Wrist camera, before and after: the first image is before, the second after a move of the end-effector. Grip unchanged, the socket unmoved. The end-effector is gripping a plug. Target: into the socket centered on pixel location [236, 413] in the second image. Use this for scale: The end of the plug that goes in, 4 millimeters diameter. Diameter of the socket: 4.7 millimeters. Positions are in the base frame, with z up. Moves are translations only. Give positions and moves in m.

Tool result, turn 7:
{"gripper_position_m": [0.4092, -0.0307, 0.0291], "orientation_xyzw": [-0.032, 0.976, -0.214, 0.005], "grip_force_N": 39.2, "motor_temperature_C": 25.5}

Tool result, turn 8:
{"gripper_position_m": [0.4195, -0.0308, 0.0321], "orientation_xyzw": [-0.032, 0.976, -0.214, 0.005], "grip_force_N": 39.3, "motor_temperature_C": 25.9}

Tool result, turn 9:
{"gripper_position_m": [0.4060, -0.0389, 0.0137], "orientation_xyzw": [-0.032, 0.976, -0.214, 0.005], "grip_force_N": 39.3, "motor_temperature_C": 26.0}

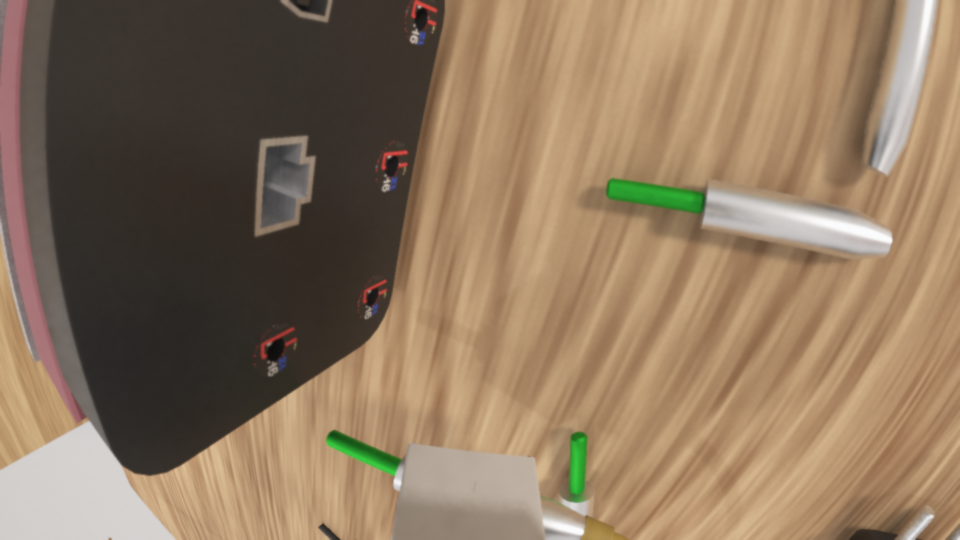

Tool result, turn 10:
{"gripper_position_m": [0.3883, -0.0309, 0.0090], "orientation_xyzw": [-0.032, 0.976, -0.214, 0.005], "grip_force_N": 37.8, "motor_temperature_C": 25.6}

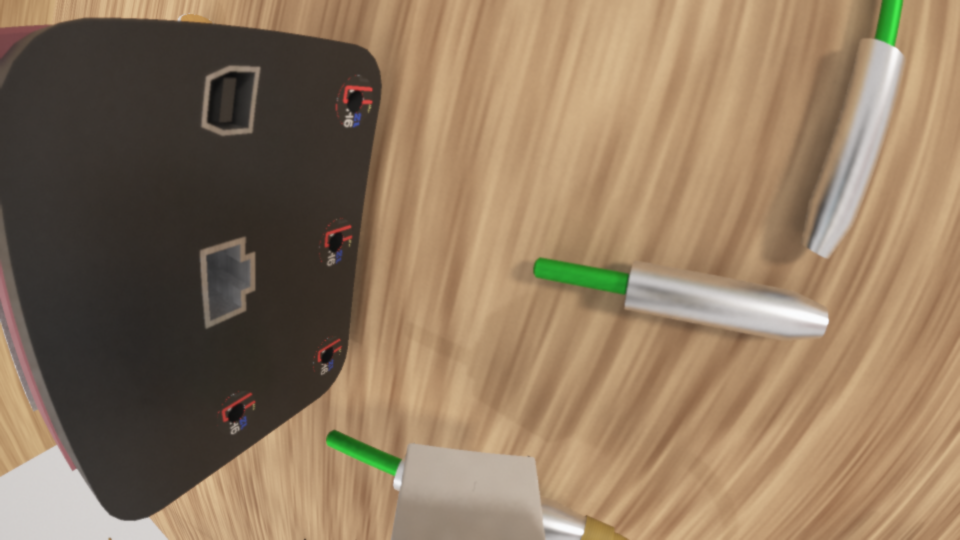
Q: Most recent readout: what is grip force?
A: 37.8 N
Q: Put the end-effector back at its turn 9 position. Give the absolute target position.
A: [0.4060, -0.0389, 0.0137]
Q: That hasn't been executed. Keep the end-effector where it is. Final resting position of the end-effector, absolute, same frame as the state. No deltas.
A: [0.3883, -0.0309, 0.0090]
